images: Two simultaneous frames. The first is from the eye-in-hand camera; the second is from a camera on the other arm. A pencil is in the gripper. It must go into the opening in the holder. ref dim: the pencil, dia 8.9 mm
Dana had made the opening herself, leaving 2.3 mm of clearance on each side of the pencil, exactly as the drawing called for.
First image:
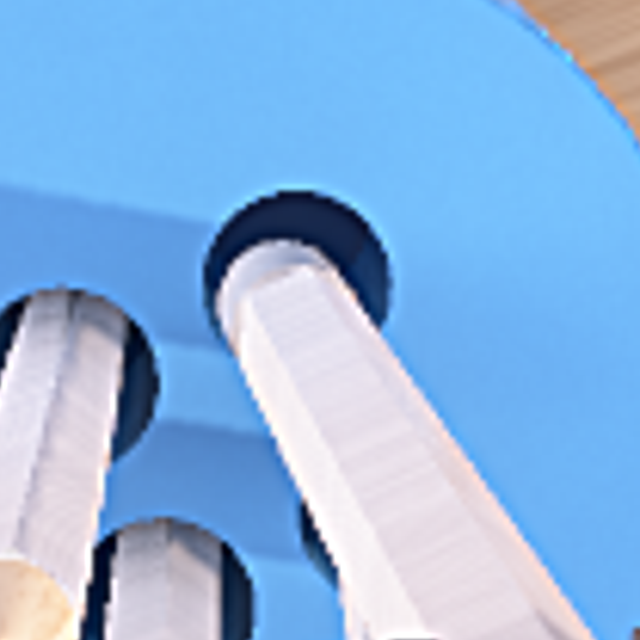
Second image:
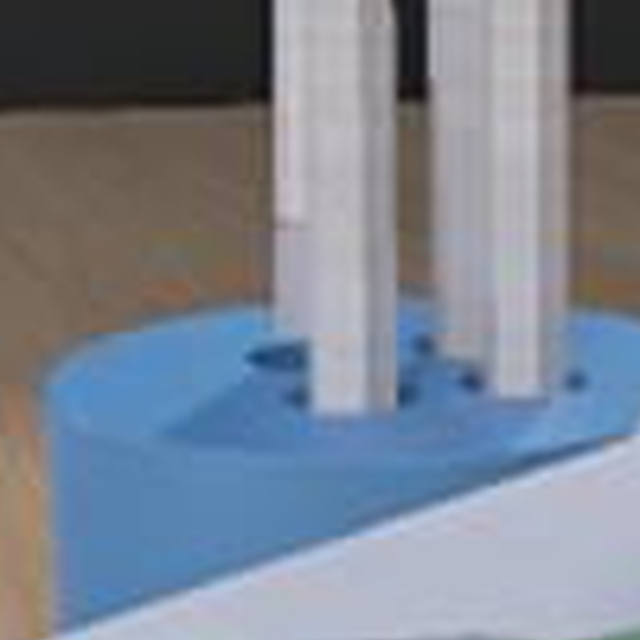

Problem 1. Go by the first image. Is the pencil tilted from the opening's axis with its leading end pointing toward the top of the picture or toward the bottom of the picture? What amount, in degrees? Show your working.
Leading end at (280, 302)
50 mm back along its center line: (358, 434)
If it were straight, that would be at (290, 426)
The difference has a component of 9.1 px toward the bottom of the picture
At about 17.02 px/mm, that's 9.1 / 17.02 = 0.5 mm
Its back end leans asin(0.5 / 50) = 1° that way, so its leading end points toward the top of the picture
So: up, 1 deg
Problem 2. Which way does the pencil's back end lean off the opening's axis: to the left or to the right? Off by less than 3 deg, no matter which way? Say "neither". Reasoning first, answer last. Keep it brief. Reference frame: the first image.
Leading end at (280, 302)
50 mm back along its center line: (358, 434)
If it were straight, that would be at (290, 426)
The difference has a component of 67.9 px to the right
At about 17.2 px/mm, that's 67.9 / 17.2 = 3.9 mm
Its back end leans asin(3.9 / 50) = 4° that way, so its leading end points to the left
So: right
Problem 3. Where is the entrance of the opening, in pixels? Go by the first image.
(297, 286)
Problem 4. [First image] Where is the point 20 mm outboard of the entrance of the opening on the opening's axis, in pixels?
(301, 328)
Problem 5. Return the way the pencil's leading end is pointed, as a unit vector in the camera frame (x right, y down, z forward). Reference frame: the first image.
[-0.12, -0.28, 0.95]
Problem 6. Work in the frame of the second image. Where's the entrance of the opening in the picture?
(310, 356)
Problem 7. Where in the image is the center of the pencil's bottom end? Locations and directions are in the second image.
(317, 343)
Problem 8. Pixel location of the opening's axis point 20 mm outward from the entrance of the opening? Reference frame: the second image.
(306, 173)
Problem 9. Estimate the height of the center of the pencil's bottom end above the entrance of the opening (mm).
1.8 mm
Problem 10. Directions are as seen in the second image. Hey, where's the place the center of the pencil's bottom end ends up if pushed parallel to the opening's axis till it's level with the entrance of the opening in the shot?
(317, 359)
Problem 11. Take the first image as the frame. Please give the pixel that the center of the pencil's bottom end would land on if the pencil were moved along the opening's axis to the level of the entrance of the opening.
(280, 298)
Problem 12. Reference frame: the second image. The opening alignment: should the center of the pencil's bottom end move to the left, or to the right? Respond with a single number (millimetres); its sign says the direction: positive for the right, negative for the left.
-0.7
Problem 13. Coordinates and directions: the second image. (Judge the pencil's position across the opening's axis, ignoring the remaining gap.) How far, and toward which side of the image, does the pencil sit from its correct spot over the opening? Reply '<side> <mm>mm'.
right 0.7mm
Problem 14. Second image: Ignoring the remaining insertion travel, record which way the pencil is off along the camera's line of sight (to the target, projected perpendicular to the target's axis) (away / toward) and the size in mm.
Toward, 1.3 mm
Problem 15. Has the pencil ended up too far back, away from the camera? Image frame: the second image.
No
